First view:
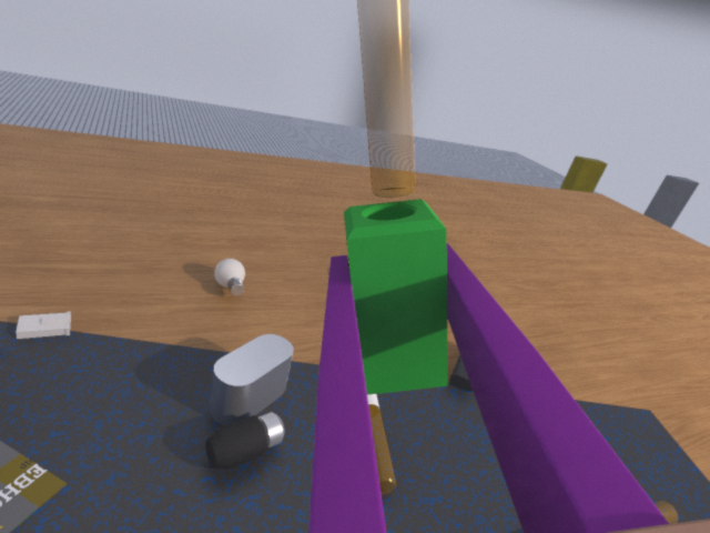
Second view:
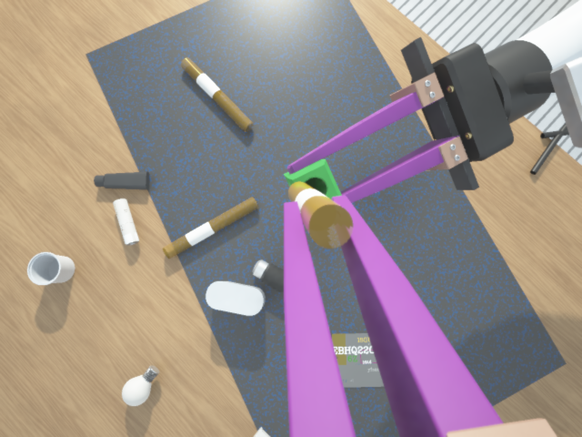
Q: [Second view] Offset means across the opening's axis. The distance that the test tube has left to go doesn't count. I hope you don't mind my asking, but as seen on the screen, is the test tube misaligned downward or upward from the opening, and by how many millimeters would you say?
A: Downward, 1.6 mm
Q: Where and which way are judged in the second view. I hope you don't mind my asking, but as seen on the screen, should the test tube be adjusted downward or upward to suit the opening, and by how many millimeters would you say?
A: Upward, 1.6 mm
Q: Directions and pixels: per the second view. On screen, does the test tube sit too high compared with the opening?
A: No
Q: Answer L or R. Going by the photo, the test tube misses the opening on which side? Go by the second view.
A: L
